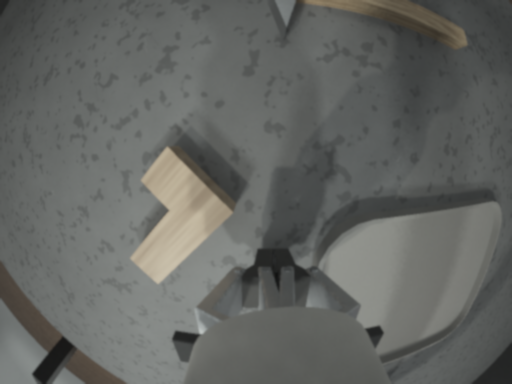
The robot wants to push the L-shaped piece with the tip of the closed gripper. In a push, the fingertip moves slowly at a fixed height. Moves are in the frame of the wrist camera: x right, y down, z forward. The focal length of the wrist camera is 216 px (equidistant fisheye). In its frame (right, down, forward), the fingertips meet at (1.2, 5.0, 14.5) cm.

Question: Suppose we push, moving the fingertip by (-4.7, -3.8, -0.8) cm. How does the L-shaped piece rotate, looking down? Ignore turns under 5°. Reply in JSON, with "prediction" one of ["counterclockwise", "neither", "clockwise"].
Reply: {"prediction": "counterclockwise"}

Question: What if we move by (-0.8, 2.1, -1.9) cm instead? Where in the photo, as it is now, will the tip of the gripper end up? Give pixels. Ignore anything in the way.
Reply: (261, 302)

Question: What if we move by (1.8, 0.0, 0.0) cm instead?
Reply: (297, 262)
